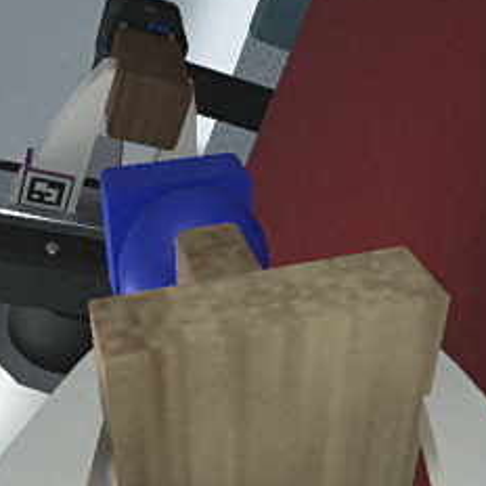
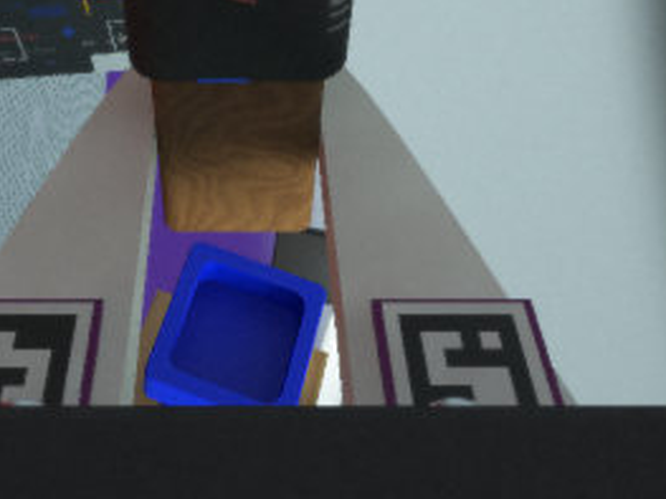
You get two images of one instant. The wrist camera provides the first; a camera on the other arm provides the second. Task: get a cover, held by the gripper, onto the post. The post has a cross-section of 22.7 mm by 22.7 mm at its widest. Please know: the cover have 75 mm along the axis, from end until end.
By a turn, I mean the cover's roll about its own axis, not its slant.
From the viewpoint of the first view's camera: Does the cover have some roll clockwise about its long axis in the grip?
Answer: Yes
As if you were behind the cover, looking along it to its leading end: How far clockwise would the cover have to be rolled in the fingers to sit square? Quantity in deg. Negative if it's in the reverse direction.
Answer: -2
